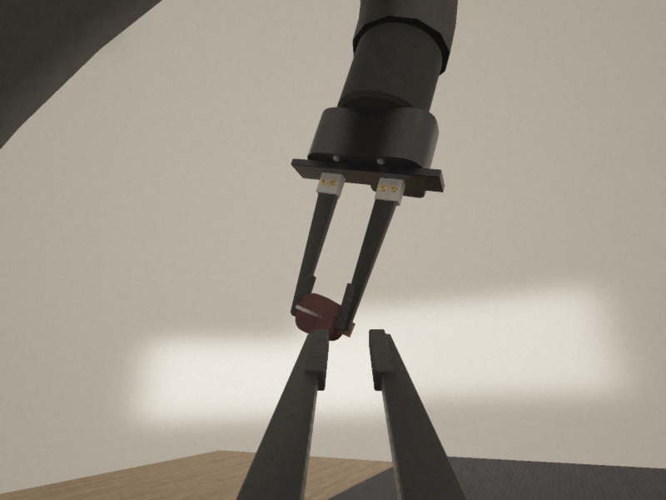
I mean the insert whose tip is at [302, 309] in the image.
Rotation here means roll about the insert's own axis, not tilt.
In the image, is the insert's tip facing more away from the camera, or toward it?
toward
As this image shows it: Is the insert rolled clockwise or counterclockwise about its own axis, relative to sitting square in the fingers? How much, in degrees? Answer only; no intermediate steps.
6° clockwise
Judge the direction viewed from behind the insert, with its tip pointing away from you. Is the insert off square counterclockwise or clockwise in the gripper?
counterclockwise
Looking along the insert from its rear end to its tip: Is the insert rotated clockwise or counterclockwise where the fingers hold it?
counterclockwise
